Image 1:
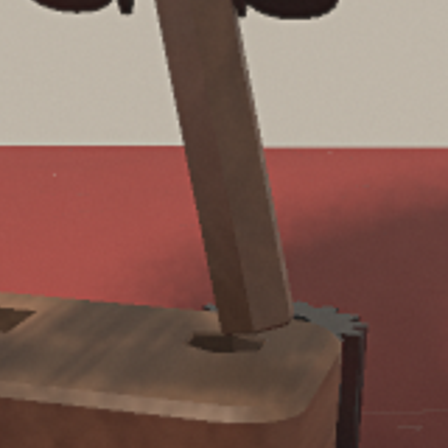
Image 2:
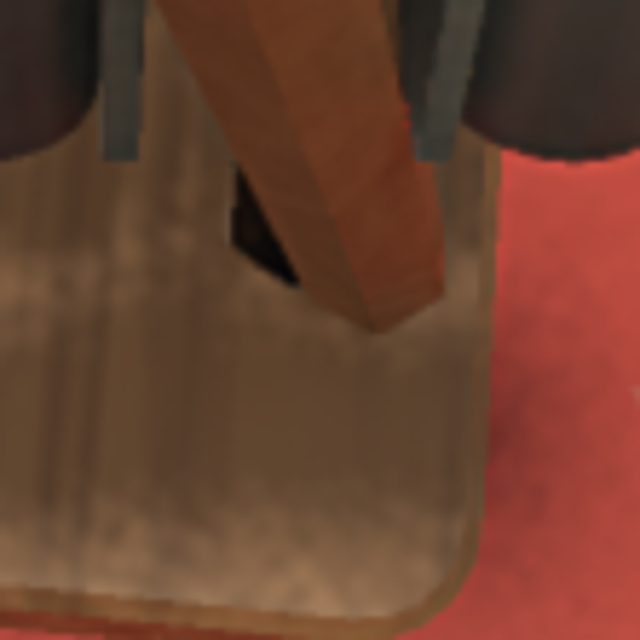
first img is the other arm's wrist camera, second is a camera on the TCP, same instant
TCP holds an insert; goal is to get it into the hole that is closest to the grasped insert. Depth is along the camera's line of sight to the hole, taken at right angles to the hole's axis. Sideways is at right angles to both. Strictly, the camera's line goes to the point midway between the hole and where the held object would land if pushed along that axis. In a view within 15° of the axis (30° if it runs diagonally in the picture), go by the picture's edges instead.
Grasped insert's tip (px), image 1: (258, 326)
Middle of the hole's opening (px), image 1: (224, 341)
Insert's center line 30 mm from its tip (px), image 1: (212, 89)
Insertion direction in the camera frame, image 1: [-0.02, 0.96, 0.28]
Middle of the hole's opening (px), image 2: (299, 211)
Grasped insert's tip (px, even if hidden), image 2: (377, 264)
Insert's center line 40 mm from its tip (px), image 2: (308, 66)
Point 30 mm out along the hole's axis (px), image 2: (368, 72)
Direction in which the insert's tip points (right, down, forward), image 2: [0.24, 0.22, 0.94]
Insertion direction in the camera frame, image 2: [0.00, 0.21, 0.98]
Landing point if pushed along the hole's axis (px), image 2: (369, 275)
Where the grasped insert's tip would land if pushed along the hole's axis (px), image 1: (257, 353)
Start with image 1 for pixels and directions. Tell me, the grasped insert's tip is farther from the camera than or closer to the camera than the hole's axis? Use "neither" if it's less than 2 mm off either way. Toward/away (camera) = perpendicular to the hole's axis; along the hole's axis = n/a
Closer
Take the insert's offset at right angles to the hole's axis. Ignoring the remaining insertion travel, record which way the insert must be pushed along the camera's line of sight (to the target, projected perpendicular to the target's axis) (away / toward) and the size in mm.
Away, 5.0 mm
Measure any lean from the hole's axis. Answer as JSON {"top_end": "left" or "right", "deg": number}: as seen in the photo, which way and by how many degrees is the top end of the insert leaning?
{"top_end": "left", "deg": 14}
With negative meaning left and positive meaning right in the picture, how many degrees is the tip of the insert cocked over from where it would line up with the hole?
14°
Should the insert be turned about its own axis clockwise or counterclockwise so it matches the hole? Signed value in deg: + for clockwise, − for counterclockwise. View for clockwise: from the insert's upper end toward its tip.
6
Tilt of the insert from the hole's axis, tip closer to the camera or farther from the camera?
Closer
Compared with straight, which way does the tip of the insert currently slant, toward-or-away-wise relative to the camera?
Toward the camera
